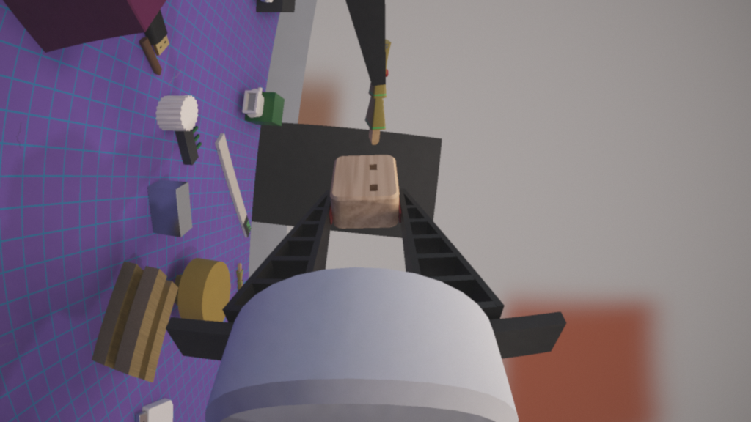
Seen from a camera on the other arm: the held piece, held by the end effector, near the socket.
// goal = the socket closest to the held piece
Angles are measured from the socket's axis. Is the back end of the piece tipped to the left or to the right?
right

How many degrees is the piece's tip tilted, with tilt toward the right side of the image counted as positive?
-5°

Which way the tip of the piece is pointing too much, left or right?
It points too much to the left.

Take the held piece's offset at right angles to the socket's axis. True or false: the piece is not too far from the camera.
True

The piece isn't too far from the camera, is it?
No, it isn't.
